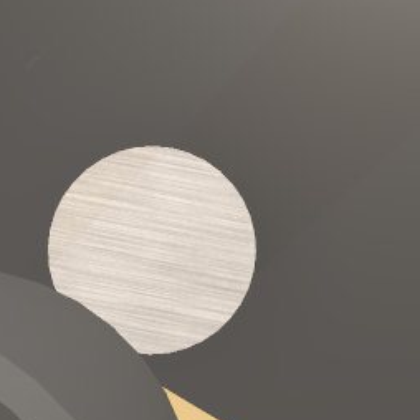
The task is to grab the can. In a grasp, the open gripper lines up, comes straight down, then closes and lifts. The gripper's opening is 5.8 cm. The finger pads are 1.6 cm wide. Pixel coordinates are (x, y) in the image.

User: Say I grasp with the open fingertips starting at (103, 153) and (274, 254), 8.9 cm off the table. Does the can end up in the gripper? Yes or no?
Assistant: Yes
